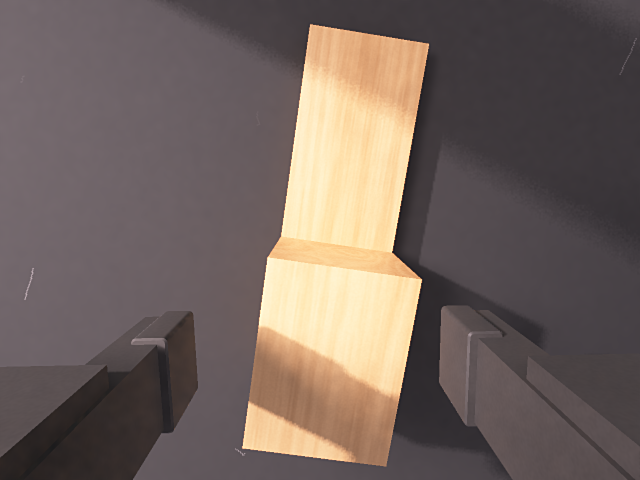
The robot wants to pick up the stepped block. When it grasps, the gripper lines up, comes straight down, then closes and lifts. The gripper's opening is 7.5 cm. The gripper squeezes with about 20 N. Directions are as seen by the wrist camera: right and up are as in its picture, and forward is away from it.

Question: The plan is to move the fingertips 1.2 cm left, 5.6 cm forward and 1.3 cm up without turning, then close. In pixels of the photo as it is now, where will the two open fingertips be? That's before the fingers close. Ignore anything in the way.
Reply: (210, 287) and (375, 284)

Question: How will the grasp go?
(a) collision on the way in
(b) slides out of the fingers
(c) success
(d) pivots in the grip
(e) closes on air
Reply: a

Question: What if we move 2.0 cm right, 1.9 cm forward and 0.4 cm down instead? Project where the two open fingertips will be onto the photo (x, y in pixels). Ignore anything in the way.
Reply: (268, 347) and (478, 342)

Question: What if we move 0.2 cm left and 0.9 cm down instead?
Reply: (188, 378) and (432, 373)

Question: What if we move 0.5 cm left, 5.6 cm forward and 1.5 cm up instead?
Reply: (223, 283) and (390, 280)
